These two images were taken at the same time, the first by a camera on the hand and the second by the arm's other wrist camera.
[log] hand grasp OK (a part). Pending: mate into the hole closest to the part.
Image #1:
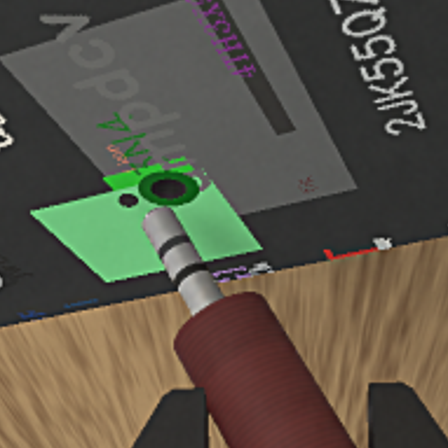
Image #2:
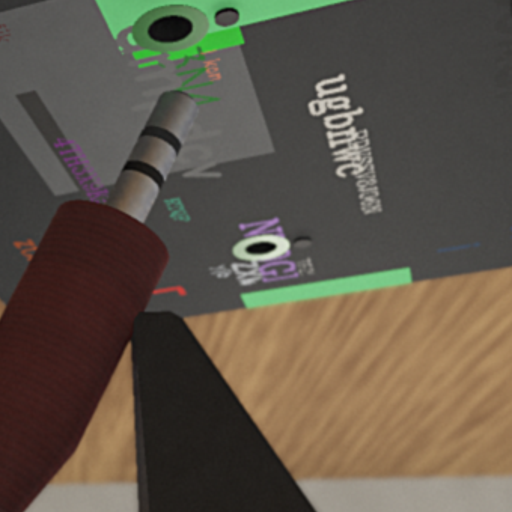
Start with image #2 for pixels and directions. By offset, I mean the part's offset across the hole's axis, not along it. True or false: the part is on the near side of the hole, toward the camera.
False

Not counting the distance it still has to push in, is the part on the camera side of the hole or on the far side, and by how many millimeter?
On the far side, 3 mm.

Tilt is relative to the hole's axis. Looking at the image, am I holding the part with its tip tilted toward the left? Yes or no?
No

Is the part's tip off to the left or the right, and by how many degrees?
The right, 27°
